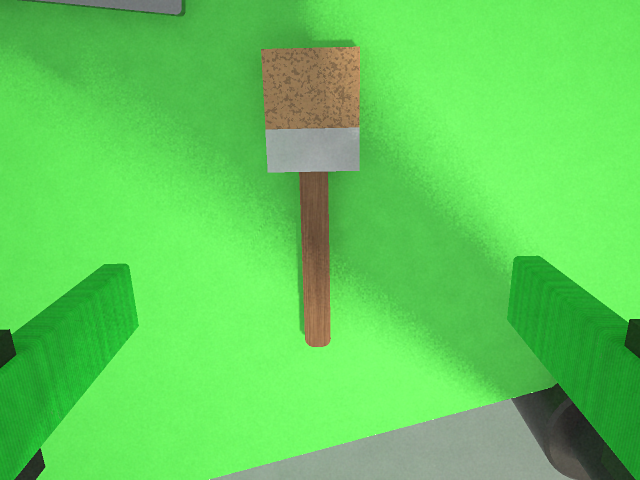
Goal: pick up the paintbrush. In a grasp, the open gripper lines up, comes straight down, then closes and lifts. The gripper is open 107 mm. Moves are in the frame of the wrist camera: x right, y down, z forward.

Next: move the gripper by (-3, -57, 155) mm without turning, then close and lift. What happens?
It's held firmly, and lifts cleanly.

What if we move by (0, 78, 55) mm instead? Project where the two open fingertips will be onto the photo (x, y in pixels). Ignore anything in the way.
(190, 468) and (452, 465)

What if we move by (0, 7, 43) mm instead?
(181, 300) and (461, 295)
